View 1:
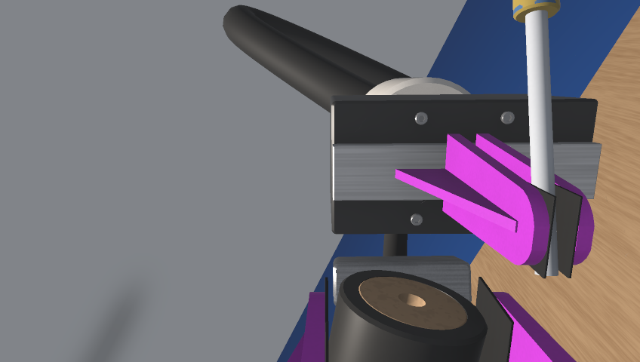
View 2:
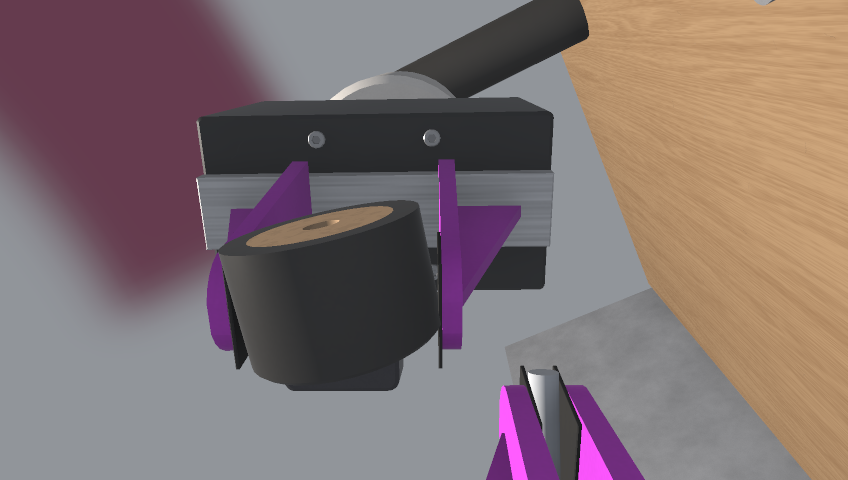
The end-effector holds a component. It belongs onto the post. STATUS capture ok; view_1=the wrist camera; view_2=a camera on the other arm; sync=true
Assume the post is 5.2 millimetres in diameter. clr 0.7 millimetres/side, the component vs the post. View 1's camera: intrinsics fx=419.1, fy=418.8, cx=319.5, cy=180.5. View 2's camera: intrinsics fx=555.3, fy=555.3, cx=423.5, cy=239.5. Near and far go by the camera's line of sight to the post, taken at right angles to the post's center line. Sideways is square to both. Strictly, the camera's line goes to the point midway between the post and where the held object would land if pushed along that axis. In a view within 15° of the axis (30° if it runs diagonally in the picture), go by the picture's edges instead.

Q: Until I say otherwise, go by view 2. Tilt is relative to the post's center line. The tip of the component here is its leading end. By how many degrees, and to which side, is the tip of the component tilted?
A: 10° to the right
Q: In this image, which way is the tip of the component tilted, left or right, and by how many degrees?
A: Right, 10 degrees
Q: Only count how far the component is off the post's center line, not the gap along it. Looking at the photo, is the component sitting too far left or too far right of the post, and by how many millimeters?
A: Too far left, 35 mm
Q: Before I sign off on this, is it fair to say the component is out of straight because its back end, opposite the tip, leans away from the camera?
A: No
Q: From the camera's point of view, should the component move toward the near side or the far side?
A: Toward the near side.
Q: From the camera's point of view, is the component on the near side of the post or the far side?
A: The far side.
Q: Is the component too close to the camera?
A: No.
